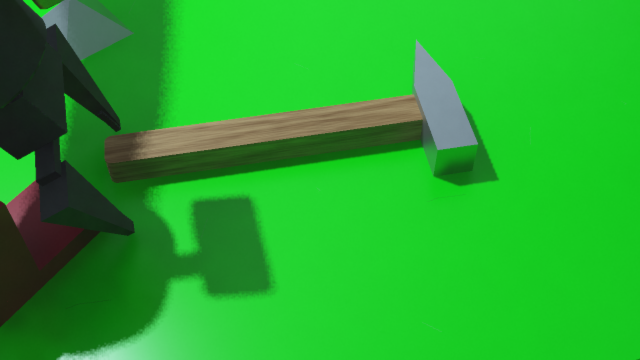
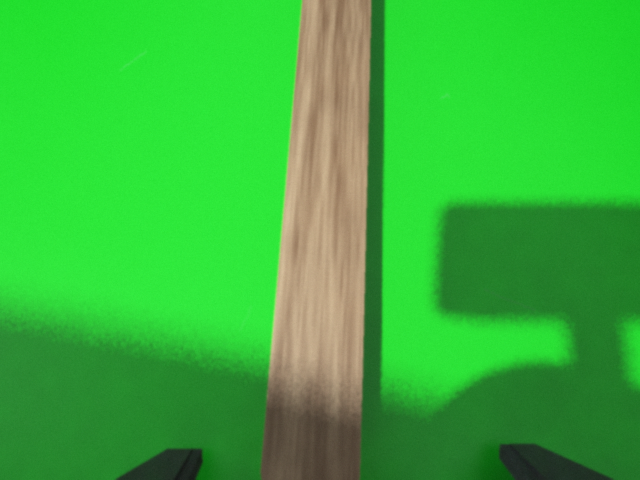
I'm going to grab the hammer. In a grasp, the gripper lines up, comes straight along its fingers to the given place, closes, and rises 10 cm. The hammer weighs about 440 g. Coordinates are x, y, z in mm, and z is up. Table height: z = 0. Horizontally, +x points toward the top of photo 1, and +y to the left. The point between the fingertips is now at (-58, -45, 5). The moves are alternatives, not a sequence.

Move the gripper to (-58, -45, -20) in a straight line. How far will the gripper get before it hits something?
About 6 mm

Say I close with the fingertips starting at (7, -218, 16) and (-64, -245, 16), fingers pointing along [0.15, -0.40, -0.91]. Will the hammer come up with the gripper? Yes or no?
Yes

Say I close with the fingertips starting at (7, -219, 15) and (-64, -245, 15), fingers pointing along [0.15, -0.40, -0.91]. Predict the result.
It's held firmly, and lifts cleanly.

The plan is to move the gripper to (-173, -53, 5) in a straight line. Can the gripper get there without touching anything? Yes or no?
No
